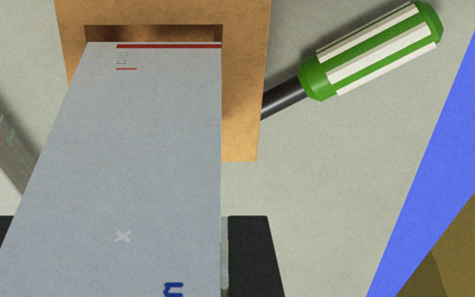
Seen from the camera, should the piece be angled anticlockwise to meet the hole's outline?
No
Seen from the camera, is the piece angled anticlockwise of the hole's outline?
Yes
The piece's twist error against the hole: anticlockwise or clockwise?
The twist error is anticlockwise.
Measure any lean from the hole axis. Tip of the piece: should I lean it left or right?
Left.
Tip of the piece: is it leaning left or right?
Right.
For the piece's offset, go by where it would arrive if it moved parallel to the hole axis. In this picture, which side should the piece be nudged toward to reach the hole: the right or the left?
It should be nudged toward the left.
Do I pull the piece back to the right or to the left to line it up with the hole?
left
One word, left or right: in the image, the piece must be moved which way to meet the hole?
left
